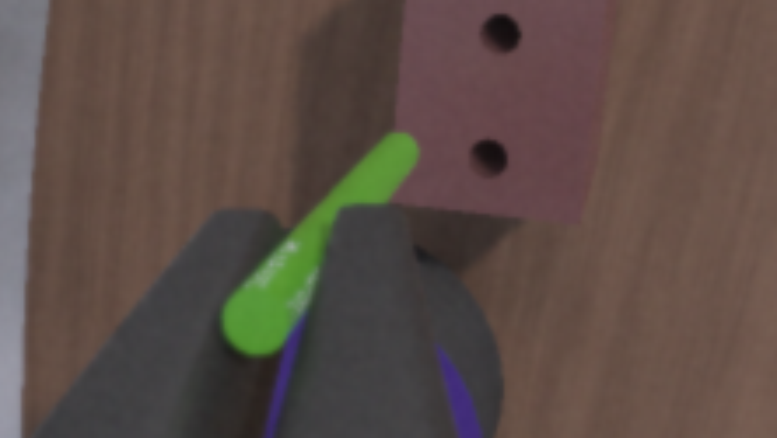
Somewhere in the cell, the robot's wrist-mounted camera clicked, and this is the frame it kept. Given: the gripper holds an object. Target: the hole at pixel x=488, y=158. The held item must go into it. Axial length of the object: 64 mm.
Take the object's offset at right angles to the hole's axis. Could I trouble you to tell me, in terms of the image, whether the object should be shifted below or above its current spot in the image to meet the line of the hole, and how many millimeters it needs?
Below, 6.4 mm

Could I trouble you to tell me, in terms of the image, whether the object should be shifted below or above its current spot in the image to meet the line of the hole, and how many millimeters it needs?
Below, 6.4 mm

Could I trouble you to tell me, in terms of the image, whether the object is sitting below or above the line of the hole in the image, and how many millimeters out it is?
Above, 6.4 mm

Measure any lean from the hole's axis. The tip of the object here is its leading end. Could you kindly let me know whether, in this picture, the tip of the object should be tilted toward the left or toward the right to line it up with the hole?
The tip should be tilted toward the right.

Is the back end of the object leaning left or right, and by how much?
Right, 3°

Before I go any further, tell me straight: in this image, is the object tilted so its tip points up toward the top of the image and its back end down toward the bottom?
No

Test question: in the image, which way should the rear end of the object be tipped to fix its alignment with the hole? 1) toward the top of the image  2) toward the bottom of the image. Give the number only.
2

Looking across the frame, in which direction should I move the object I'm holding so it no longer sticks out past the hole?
To the right.
